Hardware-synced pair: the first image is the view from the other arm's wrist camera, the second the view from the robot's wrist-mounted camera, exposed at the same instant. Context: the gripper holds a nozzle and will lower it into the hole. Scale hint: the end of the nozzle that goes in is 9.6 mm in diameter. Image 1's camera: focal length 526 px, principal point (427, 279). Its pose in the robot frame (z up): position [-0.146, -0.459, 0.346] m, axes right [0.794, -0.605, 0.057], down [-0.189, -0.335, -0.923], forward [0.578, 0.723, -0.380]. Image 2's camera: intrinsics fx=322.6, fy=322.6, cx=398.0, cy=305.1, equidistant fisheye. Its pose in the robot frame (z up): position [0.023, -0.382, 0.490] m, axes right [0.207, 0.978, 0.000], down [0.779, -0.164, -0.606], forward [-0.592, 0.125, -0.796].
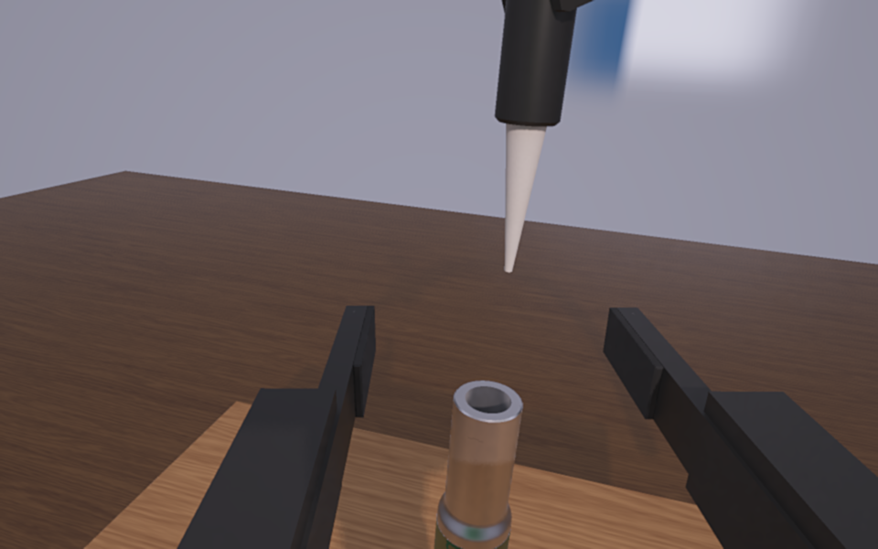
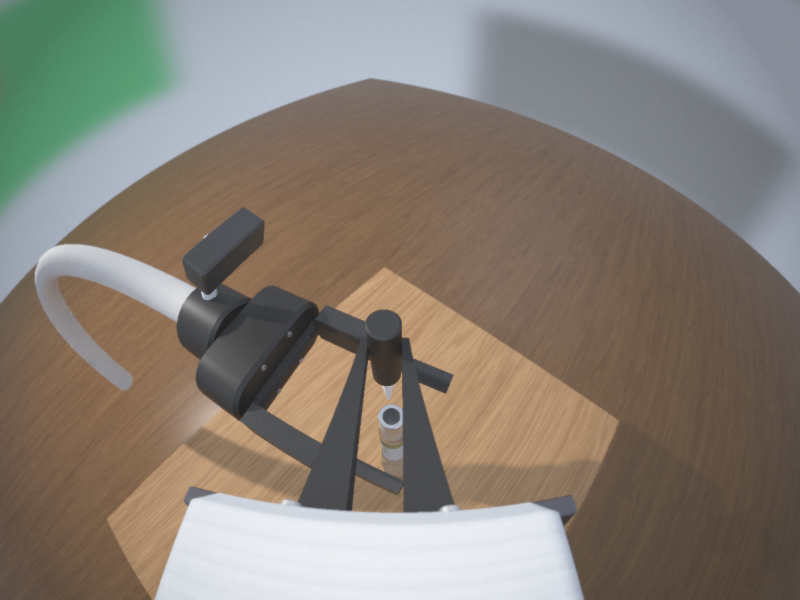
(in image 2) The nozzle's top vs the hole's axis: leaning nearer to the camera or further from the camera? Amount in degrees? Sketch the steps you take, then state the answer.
If it were straight, the nozzle would be seen about 21° from end-on
It's seen about 21° from end-on
Its top leans 21 - 21 = 0°
Final answer: 0°
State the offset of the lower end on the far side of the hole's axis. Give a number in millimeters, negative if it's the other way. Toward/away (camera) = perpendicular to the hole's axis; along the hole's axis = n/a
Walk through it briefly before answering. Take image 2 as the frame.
Image 2: lower end at (388, 398), hole at (391, 416)
Image 1: lower end at (508, 270), hole at (488, 399)
Let g be the gap along the axis, d the offset away from image 2's camera, and s the offset to the right in image 2
s ≈ -1.0 mm
In image 2 it looks 11.5 mm out along the axis: 0.3 g + 0.95 d + 0.01 s = 11.5
In image 1 it looks 33.1 mm out along the axis: 0.82 g - 0.36 d + 0.43 s = 33.1
Solving: g = 40.6 mm, d = -0.7 mm
Final answer: -0.7
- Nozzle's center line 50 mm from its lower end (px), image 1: (534, 62)
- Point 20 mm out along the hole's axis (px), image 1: (495, 338)
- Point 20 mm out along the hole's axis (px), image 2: (390, 407)
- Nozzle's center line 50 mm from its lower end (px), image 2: (386, 362)
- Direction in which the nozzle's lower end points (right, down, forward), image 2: [0.00, 0.61, 0.80]
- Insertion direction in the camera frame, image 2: [0.00, 0.61, 0.80]
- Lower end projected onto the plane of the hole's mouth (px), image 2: (390, 417)
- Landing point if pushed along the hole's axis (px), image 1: (492, 400)
